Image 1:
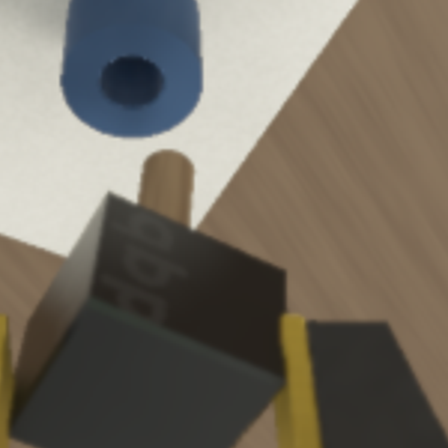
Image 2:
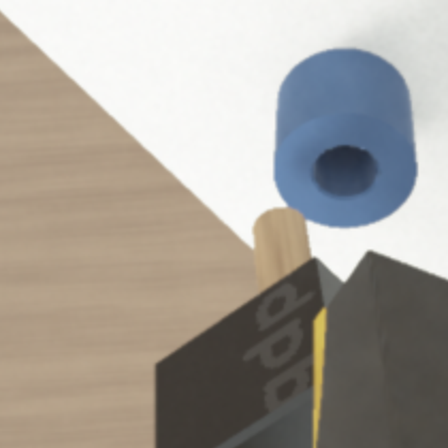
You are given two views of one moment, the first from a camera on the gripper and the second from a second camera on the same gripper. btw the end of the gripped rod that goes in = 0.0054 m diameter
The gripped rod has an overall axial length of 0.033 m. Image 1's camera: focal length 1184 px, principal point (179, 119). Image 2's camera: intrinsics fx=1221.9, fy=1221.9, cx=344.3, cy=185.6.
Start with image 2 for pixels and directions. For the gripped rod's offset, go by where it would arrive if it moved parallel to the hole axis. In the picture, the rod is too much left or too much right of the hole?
Too much left

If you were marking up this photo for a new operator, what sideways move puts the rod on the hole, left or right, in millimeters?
Right, 6.6 mm

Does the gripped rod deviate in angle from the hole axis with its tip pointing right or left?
left

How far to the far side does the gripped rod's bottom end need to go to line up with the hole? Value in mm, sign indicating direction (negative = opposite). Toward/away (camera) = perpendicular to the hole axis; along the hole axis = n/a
-1.1

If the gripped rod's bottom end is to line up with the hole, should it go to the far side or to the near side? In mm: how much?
near side, 1.1 mm

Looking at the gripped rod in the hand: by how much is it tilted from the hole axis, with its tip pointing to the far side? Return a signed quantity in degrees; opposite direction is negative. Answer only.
2.0
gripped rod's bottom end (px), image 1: (168, 169)
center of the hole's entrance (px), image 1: (131, 83)
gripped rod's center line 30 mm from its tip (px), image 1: (143, 383)
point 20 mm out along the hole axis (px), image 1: (128, 213)
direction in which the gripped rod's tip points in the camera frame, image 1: [0.06, -0.54, 0.84]
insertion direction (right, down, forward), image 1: [-0.02, -0.61, 0.79]
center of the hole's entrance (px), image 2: (345, 173)
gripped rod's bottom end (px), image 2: (279, 226)
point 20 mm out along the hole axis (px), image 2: (348, 308)
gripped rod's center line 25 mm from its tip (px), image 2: (304, 412)
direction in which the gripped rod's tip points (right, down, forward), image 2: [-0.13, -0.58, 0.80]
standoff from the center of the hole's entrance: 7.3 mm
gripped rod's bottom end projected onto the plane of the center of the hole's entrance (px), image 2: (281, 181)
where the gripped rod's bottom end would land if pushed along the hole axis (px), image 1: (168, 124)

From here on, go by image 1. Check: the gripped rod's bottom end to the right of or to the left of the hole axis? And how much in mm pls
right, 3.8 mm

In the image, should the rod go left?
Yes
